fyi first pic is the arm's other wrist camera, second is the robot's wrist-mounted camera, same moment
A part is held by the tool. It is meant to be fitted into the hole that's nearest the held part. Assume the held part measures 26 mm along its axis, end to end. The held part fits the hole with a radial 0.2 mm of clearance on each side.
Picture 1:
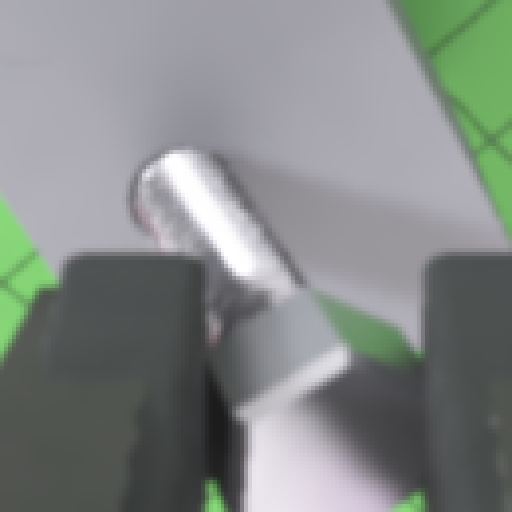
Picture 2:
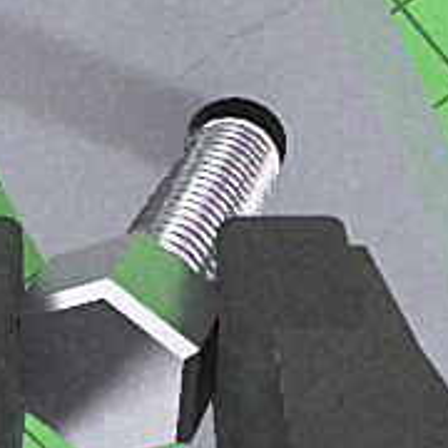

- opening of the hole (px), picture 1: [185, 199]
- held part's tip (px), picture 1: [185, 193]
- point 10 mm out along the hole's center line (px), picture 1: [195, 288]
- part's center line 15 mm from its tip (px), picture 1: [264, 330]
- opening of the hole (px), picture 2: [235, 144]
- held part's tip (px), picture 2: [234, 159]
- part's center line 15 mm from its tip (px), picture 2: [164, 273]
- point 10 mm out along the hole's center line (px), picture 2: [227, 220]
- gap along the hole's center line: 0.7 mm
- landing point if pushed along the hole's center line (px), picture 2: [235, 154]
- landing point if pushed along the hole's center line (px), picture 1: [185, 188]
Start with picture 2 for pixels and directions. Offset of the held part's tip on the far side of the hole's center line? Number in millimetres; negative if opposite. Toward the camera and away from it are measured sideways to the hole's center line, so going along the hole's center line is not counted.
0.7
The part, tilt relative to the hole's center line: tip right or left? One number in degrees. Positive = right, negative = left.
12
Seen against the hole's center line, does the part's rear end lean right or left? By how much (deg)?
12° left
